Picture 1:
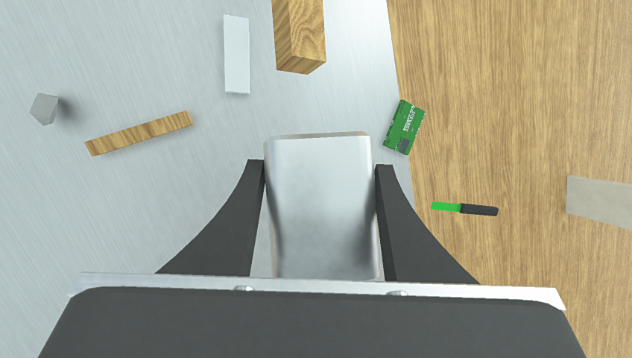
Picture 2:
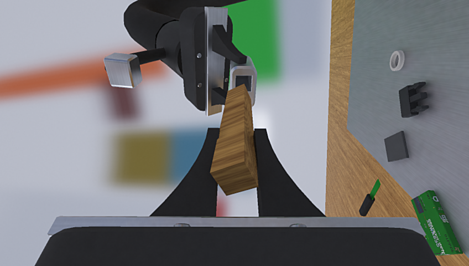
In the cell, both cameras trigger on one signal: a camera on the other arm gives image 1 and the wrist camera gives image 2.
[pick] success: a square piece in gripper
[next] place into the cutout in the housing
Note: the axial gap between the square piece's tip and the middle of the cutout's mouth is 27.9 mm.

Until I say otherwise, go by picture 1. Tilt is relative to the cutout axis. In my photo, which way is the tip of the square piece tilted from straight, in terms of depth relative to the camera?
Away from the camera
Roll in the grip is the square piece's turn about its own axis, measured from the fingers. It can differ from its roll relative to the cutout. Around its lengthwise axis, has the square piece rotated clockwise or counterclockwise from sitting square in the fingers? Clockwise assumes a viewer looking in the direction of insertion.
counterclockwise
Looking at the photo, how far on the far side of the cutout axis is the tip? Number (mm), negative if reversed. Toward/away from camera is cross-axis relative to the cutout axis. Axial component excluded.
-5
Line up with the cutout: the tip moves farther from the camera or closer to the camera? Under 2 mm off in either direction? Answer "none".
farther
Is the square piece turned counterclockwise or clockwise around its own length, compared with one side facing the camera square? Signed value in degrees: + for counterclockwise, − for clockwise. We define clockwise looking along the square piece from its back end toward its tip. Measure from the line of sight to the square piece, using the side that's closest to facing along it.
29
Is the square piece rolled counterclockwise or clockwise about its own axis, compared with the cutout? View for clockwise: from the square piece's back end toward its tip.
counterclockwise
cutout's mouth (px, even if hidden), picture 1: (303, 138)
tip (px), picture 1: (300, 66)
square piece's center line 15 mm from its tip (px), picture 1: (298, 26)
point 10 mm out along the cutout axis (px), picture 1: (301, 114)
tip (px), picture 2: (239, 95)
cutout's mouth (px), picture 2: (243, 83)
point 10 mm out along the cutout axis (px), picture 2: (244, 87)
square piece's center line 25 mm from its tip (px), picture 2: (238, 107)
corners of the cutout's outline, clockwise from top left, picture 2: (235, 75), (252, 75), (251, 91), (235, 91)
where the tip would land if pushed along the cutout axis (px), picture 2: (238, 84)
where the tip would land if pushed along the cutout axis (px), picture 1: (305, 136)
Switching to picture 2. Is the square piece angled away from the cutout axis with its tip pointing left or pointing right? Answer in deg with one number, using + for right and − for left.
3
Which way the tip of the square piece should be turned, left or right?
It should be turned to the left.
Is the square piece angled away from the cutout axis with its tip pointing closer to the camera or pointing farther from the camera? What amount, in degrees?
1 deg farther
